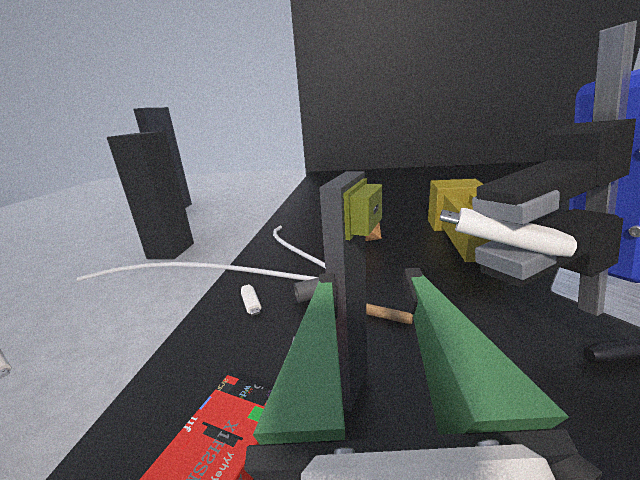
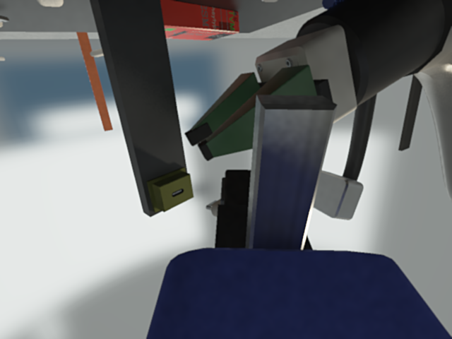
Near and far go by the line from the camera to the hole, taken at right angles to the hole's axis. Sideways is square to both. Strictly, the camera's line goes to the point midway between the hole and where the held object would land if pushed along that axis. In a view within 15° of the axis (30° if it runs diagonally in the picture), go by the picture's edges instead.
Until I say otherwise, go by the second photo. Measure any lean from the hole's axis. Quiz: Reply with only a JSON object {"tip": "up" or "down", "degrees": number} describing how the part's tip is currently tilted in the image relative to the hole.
{"tip": "down", "degrees": 8}

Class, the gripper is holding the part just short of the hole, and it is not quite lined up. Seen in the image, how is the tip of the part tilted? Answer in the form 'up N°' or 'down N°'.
down 8°

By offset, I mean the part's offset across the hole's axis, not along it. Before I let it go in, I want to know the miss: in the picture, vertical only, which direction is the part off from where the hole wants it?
Up

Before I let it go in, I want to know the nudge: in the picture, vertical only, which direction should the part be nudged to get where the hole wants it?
Down

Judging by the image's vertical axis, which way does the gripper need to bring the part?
Down

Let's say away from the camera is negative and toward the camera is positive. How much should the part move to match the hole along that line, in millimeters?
+2 mm

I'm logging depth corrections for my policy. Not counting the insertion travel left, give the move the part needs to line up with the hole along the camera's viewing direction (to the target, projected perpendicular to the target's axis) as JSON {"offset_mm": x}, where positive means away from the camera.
{"offset_mm": -2}

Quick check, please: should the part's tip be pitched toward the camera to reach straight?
Yes
